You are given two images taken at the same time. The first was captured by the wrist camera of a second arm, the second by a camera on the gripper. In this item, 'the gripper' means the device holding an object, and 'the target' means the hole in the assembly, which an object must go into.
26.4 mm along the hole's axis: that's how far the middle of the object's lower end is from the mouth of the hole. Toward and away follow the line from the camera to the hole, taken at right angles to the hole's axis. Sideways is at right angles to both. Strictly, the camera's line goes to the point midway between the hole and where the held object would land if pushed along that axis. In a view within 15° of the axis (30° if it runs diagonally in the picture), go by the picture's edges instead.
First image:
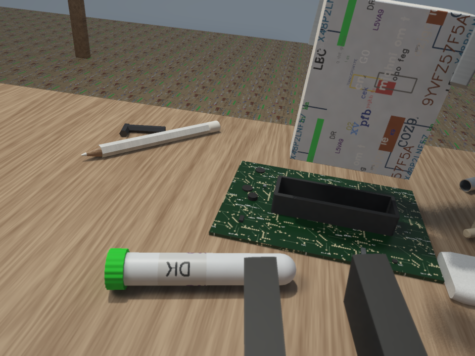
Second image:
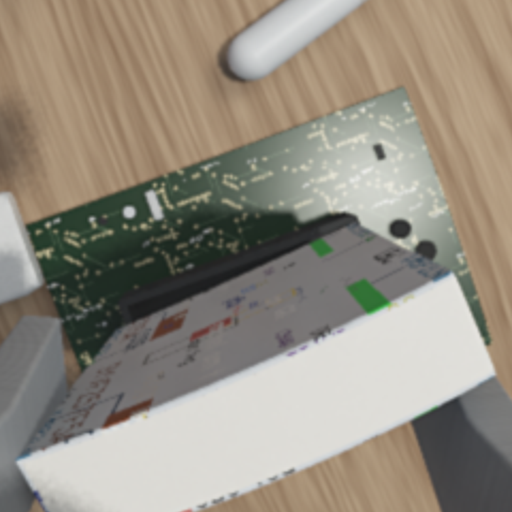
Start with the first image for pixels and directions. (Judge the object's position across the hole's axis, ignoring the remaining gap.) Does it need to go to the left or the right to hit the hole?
left
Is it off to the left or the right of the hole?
right
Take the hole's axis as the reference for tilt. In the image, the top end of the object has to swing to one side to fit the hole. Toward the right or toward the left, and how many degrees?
Toward the left, 3°
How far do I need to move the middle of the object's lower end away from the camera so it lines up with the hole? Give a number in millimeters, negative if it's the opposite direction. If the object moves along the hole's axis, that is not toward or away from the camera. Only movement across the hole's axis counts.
2.2
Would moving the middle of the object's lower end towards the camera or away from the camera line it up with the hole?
Away
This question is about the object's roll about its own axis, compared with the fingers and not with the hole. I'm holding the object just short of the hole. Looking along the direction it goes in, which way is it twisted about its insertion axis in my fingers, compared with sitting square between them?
Counterclockwise
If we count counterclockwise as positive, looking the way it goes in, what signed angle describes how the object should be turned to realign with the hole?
-5°
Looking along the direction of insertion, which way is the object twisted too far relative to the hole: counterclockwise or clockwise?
counterclockwise
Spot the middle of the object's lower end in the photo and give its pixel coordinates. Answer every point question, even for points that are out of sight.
(347, 162)
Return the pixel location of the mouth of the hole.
(335, 194)
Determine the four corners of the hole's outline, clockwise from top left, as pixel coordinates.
(281, 177), (391, 196), (395, 214), (277, 192)
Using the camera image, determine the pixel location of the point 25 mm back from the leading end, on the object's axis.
(359, 125)
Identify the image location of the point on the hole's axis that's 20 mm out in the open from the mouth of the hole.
(342, 168)
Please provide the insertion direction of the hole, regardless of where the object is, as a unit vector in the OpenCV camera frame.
[-0.08, 0.85, 0.51]
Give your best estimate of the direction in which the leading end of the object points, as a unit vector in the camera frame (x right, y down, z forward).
[-0.13, 0.84, 0.53]
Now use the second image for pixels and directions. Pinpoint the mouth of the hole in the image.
(251, 297)
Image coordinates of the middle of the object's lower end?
(248, 307)
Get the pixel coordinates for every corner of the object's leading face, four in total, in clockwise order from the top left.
(116, 329), (354, 222), (381, 281), (145, 386)
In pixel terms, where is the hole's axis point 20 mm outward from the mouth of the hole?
(255, 309)
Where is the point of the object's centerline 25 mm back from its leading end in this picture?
(249, 328)
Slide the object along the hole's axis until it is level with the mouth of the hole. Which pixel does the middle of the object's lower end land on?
(243, 291)
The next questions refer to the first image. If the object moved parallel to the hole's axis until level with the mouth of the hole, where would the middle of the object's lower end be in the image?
(337, 197)
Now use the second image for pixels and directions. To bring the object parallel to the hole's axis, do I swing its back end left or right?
Right
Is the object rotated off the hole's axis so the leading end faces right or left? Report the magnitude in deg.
3° right
